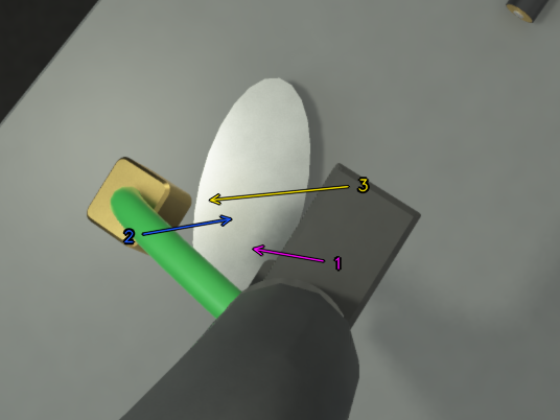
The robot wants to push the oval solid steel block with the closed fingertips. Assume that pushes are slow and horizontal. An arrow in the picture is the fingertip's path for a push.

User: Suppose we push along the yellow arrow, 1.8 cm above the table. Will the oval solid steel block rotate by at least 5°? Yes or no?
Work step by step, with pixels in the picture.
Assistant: The push goes from (348, 186) to (210, 200).
In the picture, it goes mostly left.
The center of mass is at (252, 194).
The push's line passes through the center of mass.
Pushing left, through the center of mass, slides it with almost no turn.
Answer: No
